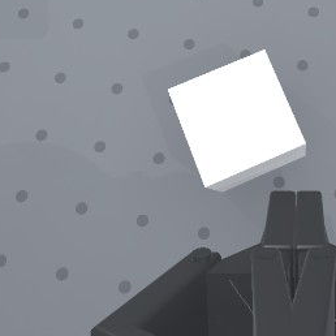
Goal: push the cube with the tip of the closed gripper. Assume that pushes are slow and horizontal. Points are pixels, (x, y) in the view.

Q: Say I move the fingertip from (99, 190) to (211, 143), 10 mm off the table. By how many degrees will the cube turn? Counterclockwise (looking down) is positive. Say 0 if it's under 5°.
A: 0
